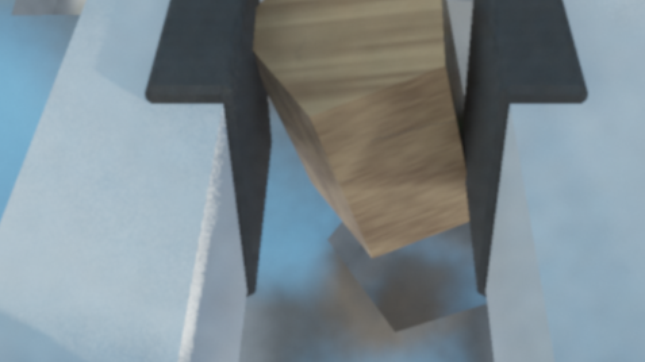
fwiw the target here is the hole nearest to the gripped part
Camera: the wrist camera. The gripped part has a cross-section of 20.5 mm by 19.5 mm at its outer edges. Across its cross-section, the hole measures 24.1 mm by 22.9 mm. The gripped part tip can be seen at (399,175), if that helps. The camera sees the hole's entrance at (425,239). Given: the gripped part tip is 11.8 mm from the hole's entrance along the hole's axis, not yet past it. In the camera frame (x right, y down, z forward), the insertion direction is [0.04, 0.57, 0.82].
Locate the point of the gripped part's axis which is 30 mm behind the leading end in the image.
(352,30)

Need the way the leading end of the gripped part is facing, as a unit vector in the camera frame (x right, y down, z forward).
[0.18, 0.56, 0.81]

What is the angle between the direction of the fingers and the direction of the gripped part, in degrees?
74 degrees

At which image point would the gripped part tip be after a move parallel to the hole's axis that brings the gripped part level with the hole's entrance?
(400,217)

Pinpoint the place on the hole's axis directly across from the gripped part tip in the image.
(426,198)

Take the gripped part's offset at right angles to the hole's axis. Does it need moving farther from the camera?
No.

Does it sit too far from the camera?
Yes.

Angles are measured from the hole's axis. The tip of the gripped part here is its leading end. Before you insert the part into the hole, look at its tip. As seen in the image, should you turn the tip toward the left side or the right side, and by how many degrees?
The left side, 8 degrees

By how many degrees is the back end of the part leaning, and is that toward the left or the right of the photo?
8°, toward the left.

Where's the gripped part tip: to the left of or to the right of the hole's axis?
left

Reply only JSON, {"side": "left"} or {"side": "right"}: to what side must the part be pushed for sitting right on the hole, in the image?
{"side": "right"}
